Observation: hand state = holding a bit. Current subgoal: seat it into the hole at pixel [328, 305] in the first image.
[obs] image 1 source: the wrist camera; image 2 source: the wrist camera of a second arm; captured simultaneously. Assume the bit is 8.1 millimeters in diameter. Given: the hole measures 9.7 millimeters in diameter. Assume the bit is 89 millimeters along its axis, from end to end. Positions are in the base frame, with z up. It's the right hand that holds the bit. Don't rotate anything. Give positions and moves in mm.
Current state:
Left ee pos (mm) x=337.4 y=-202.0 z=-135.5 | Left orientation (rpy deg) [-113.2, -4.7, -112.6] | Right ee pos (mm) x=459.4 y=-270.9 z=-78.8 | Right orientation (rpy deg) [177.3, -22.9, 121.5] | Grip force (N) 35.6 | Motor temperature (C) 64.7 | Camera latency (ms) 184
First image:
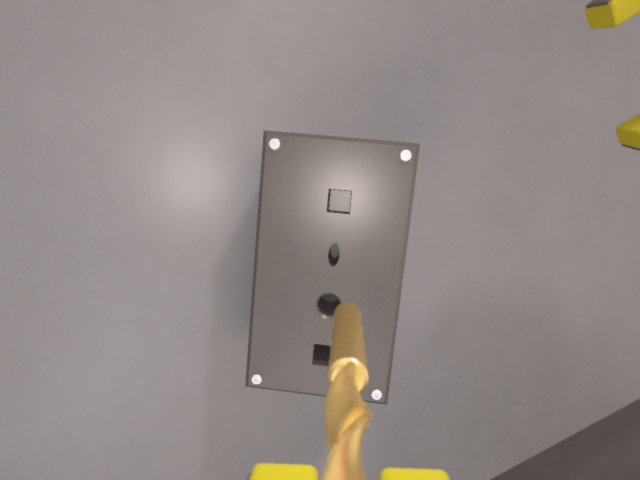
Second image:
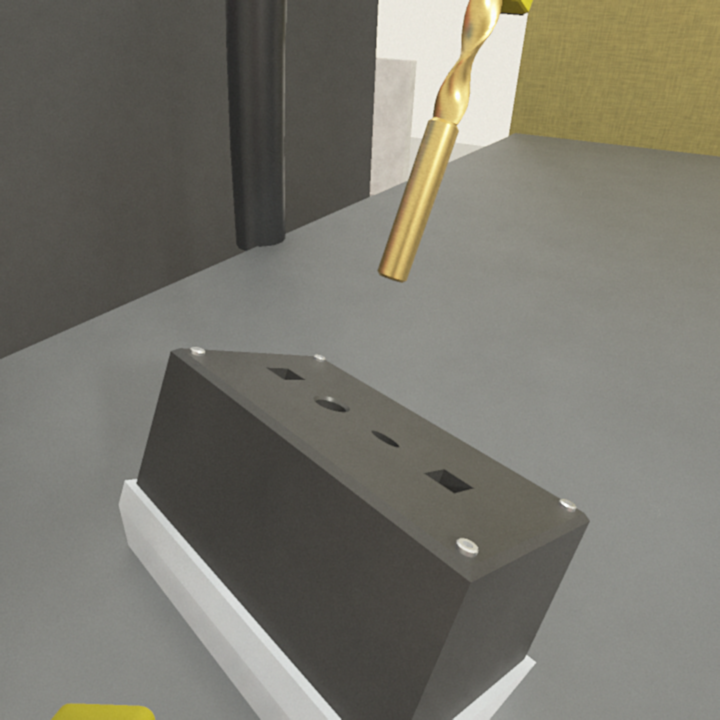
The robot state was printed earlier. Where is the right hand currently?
x=459.4 y=-270.9 z=-78.8
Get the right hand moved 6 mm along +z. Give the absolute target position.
x=459.4 y=-270.9 z=-72.8
